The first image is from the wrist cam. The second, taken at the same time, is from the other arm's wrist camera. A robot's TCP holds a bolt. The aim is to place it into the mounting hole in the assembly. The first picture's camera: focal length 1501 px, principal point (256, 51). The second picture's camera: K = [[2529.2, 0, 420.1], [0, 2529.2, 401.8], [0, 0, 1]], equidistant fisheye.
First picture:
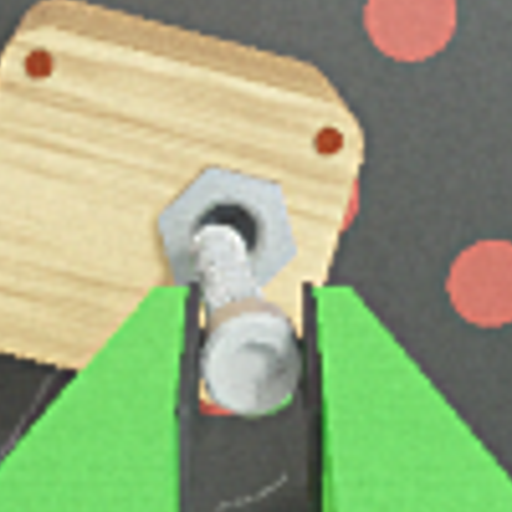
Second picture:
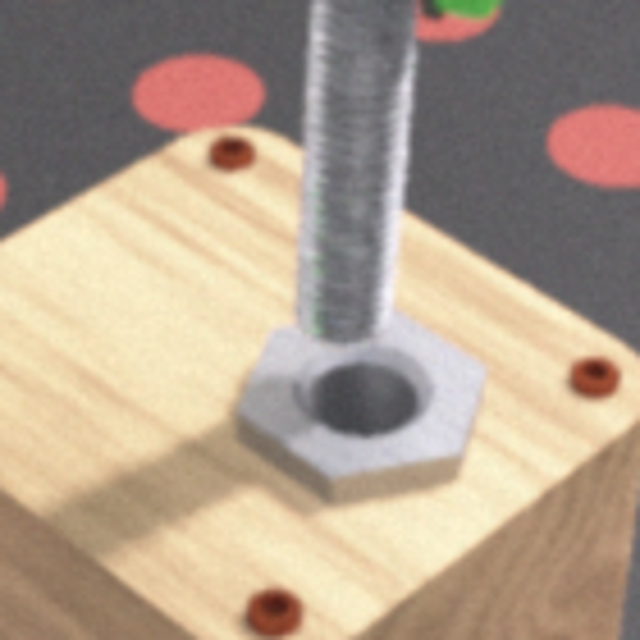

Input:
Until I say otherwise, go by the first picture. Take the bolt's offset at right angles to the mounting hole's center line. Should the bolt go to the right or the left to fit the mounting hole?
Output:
It should go to the right.

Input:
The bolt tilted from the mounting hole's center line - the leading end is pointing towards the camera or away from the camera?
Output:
Towards

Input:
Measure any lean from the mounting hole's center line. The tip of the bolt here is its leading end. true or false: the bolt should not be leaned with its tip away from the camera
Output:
false

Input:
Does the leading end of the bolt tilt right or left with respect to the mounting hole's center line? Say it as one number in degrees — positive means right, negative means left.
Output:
-3

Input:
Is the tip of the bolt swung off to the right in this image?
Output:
No.

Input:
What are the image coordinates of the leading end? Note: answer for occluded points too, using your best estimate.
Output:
(216, 250)

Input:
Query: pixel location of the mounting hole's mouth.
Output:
(228, 236)

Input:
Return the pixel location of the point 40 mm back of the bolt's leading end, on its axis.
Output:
(250, 355)

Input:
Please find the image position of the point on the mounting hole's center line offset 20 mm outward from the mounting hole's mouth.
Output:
(236, 278)

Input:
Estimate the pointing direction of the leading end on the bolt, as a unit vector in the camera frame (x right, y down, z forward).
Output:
[-0.13, -0.18, 0.98]

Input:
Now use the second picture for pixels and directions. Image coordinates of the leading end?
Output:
(341, 318)

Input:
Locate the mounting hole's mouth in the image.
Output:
(363, 389)

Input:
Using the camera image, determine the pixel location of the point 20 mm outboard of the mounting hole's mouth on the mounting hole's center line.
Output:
(369, 196)

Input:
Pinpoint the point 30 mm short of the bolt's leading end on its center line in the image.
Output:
(364, 16)

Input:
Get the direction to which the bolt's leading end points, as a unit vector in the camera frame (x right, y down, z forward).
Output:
[-0.07, 0.71, 0.70]

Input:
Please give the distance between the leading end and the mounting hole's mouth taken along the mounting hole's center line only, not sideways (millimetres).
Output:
7 mm

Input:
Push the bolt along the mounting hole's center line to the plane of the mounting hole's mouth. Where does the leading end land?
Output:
(340, 381)

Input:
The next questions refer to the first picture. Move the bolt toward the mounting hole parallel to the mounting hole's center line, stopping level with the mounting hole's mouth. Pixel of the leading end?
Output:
(213, 236)

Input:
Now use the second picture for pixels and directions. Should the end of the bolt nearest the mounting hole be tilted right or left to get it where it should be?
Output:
right

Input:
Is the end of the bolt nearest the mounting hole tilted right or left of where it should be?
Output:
left
